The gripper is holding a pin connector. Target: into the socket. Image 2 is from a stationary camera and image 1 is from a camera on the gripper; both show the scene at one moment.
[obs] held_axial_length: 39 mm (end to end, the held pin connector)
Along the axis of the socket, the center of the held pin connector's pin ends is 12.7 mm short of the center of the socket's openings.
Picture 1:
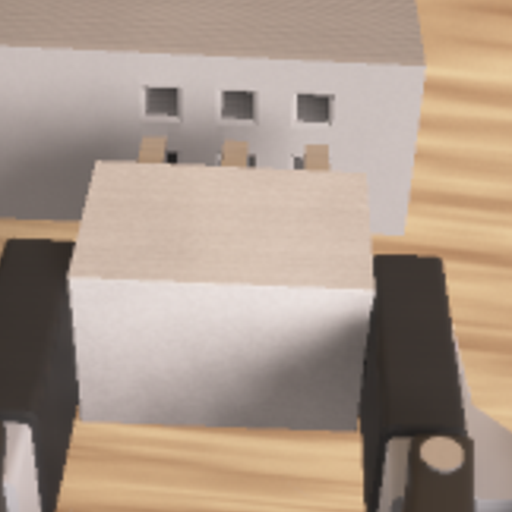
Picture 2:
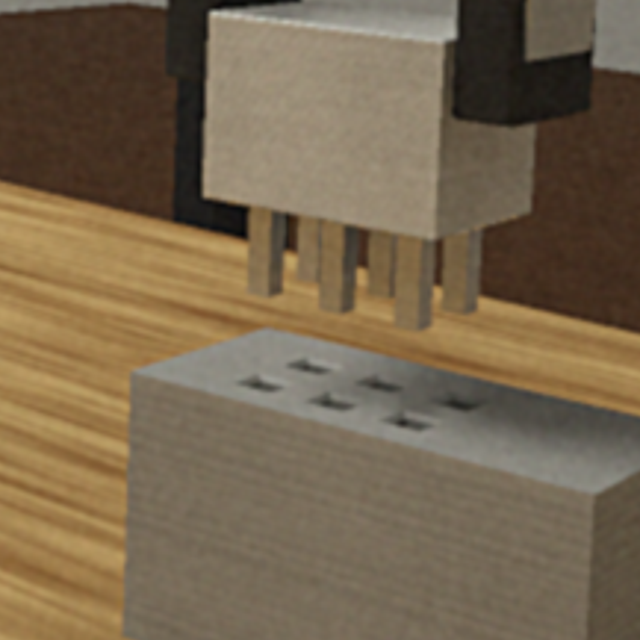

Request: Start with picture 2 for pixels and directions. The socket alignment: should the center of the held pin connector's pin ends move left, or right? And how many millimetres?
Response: 0 mm
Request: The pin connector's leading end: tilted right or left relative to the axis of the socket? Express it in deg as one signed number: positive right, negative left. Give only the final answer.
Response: -0.2
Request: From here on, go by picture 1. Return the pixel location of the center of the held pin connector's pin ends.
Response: (235, 183)
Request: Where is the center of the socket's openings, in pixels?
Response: (236, 139)
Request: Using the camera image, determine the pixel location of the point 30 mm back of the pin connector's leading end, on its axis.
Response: (224, 312)
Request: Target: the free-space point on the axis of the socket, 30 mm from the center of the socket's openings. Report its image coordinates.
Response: (226, 254)
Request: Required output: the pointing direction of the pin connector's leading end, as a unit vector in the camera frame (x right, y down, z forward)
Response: [0.00, -0.62, 0.79]
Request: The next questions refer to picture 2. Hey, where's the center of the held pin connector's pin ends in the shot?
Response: (361, 302)
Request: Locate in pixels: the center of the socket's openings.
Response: (360, 392)
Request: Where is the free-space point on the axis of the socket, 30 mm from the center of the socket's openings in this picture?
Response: (369, 178)
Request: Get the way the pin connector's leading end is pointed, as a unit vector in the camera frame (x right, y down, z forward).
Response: [-0.03, 0.99, 0.11]
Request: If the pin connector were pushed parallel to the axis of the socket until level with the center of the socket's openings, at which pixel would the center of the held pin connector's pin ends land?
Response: (357, 392)
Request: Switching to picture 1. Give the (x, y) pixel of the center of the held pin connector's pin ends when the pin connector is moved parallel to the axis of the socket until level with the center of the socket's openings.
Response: (238, 138)
